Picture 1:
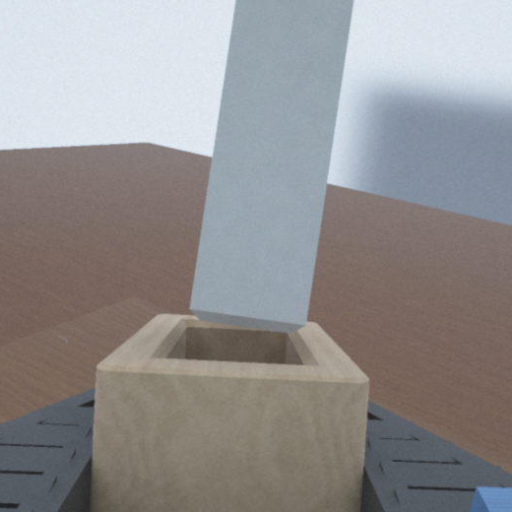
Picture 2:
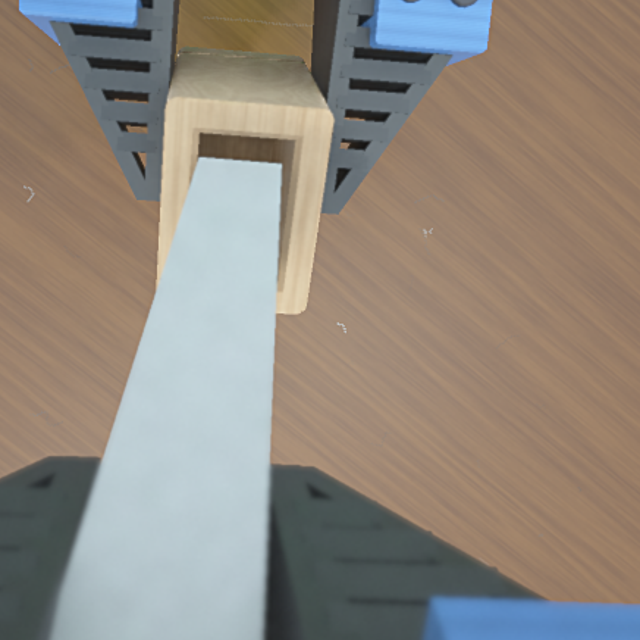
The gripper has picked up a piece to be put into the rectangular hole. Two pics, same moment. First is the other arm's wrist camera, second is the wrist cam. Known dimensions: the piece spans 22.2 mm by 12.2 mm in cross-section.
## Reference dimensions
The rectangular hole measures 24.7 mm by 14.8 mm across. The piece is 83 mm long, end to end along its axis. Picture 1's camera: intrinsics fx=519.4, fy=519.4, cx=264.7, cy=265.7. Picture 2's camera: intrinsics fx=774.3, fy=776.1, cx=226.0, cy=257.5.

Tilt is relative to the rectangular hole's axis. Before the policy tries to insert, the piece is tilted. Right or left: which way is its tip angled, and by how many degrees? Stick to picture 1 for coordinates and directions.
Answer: Left, 5 degrees
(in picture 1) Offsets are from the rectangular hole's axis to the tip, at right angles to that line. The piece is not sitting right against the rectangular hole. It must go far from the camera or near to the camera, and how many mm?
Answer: Near to the camera, by 1.0 mm.
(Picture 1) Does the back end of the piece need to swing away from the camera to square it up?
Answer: No
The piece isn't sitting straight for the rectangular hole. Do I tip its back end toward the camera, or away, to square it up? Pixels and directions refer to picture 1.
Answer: Toward
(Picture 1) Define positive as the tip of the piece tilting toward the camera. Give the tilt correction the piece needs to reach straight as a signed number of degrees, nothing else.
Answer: -2
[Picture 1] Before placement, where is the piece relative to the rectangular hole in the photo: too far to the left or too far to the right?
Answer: It's too far to the right.
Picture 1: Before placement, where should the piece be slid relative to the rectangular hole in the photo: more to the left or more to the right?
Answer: It should be slid more to the left.
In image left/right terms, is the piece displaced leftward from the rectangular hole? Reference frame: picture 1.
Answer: No
